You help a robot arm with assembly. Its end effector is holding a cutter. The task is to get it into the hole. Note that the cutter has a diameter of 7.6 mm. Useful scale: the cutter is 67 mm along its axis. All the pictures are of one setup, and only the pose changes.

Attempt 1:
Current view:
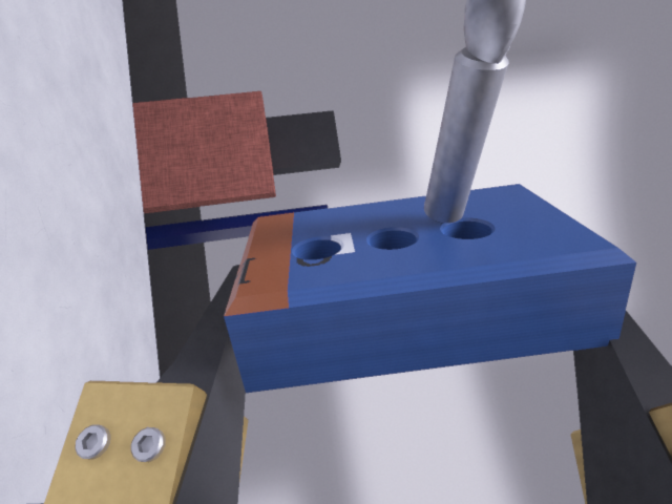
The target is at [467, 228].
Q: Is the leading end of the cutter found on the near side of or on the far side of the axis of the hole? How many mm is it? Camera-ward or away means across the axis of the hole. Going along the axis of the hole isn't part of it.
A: Far side, 3.6 mm
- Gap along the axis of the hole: 1.6 mm

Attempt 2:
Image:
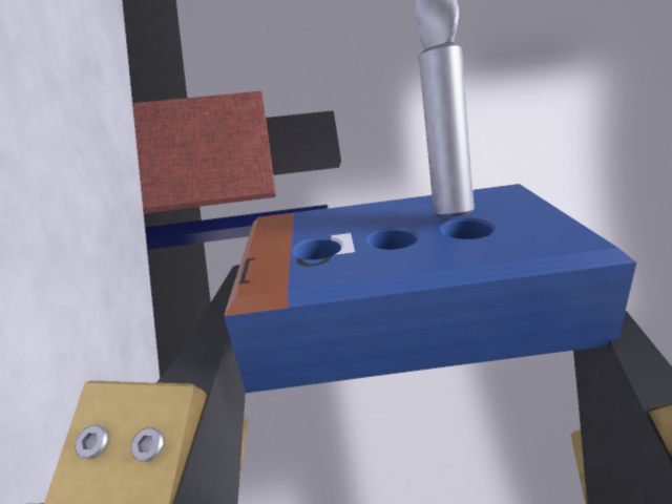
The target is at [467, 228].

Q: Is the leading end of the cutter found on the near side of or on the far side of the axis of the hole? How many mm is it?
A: Far side, 2.9 mm
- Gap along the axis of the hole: 1.5 mm

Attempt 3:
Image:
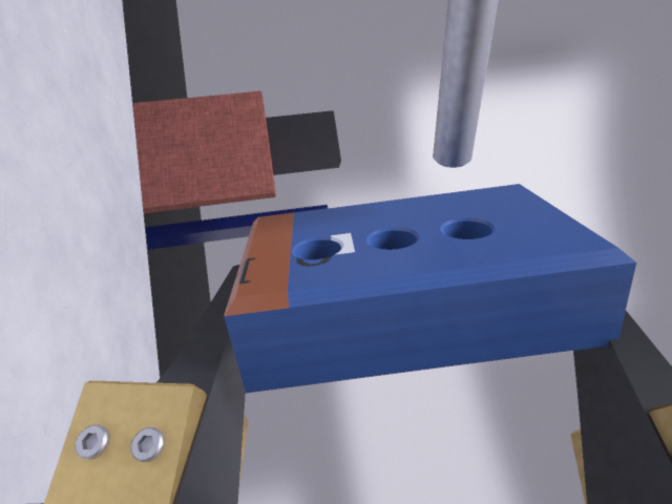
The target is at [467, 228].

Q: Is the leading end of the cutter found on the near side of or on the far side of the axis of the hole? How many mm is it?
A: Far side, 10.5 mm
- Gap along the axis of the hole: 10.0 mm

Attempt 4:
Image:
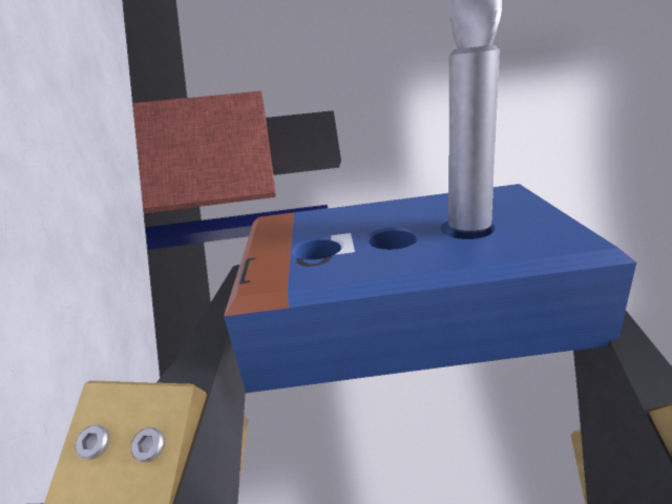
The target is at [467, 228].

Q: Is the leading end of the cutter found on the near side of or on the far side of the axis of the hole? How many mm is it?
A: Near side, 0.2 mm
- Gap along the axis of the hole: 0.3 mm

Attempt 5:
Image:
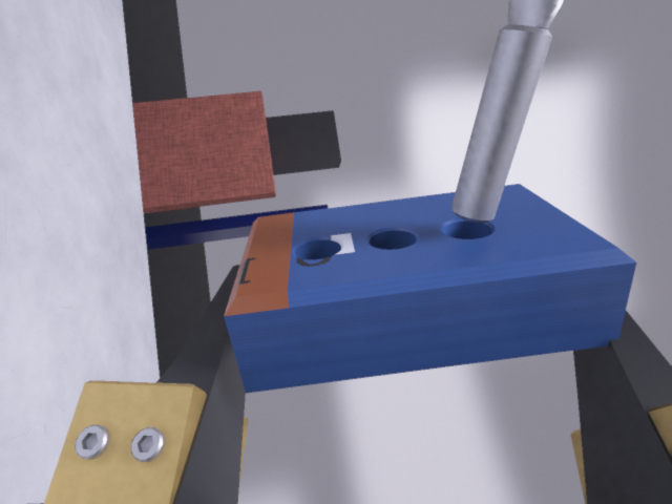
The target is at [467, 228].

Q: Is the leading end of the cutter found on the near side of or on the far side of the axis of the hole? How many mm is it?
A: Near side, 1.7 mm
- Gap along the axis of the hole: 3.0 mm

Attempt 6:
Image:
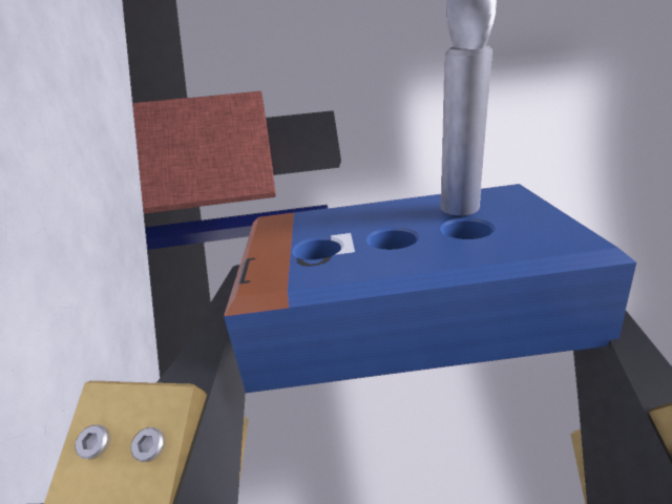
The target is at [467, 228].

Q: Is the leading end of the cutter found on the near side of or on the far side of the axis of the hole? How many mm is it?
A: Far side, 7.9 mm
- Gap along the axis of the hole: 0.4 mm

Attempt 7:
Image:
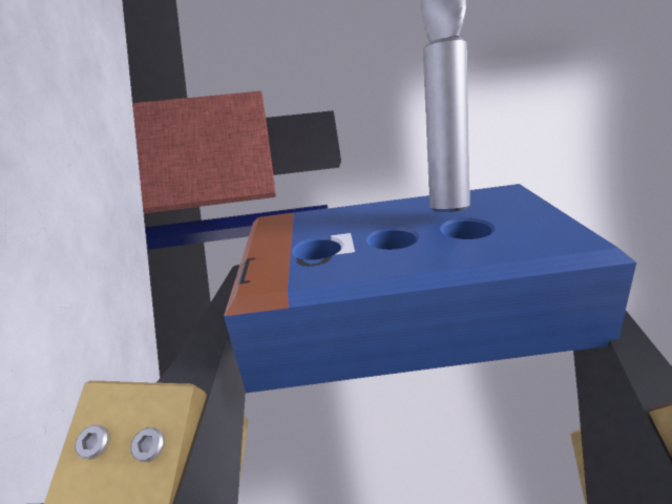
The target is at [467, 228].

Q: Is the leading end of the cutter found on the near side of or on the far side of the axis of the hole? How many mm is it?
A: Far side, 3.9 mm
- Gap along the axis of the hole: 2.2 mm

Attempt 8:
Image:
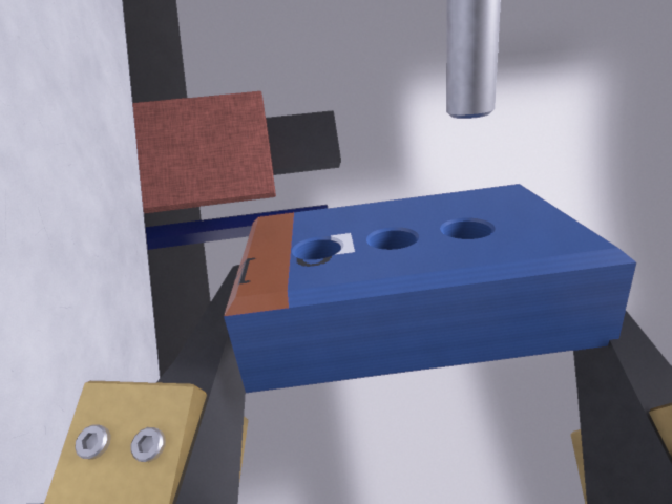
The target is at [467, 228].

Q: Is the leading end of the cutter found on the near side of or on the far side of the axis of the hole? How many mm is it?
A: 0.0 mm
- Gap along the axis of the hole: 20.3 mm
